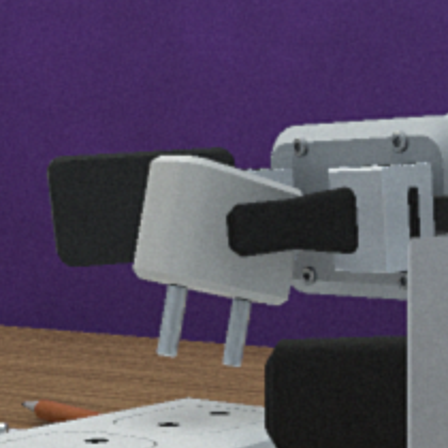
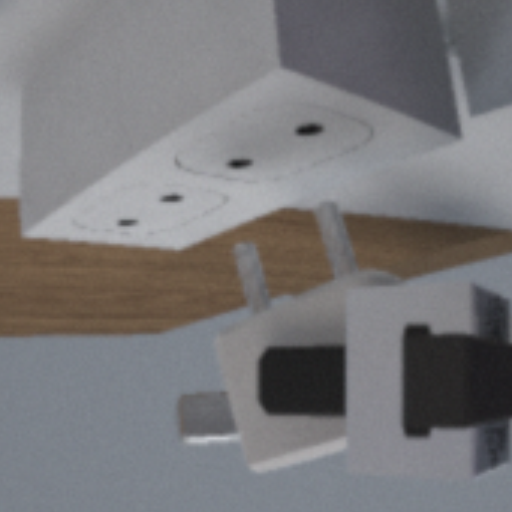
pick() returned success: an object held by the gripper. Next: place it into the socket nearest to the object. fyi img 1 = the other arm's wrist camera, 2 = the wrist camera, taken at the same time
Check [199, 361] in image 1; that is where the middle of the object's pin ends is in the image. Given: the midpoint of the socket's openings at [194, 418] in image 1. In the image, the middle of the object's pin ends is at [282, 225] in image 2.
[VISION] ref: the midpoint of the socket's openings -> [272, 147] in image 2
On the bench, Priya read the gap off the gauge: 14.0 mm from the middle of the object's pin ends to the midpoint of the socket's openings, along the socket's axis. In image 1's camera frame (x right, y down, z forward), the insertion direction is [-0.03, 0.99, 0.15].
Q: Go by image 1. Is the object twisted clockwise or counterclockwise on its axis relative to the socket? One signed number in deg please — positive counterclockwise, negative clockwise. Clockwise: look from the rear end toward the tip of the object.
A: -13.7
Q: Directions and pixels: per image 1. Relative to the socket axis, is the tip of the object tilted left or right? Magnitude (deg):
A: 9.3 degrees left
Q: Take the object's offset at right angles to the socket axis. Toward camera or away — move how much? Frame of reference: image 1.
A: 4.5 mm away from the camera.
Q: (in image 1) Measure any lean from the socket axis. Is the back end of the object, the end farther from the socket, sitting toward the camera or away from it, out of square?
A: Away from it
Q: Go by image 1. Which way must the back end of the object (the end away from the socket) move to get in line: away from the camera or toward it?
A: Toward it
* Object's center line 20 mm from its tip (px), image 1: [214, 273]
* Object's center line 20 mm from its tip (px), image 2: [312, 326]
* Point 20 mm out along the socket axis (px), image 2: [282, 250]
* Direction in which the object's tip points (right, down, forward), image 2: [-0.27, -0.96, 0.12]
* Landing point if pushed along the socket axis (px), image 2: [276, 155]
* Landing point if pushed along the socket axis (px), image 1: [199, 422]
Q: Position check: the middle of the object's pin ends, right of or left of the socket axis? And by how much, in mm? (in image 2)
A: 0.5 mm right
